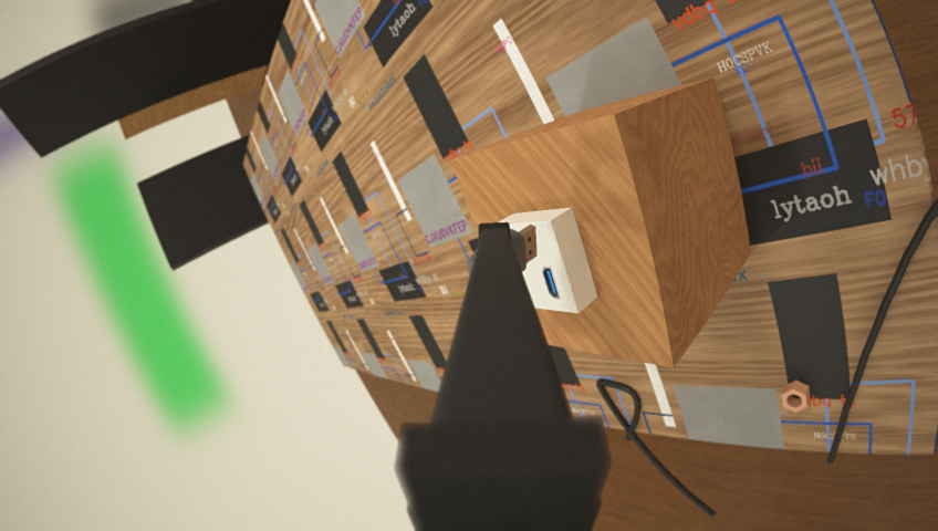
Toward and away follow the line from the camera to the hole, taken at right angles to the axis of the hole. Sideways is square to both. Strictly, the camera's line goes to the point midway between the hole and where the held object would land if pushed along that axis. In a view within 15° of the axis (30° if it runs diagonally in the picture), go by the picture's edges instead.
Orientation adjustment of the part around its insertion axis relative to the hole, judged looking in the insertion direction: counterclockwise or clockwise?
counterclockwise

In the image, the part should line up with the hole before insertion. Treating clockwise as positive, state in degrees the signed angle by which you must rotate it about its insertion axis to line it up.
-22°

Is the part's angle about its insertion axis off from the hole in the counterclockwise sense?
No.

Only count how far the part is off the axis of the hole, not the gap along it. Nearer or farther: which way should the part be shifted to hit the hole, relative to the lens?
Farther

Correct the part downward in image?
Yes

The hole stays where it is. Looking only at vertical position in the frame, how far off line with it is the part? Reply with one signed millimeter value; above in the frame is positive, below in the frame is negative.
+19.3 mm
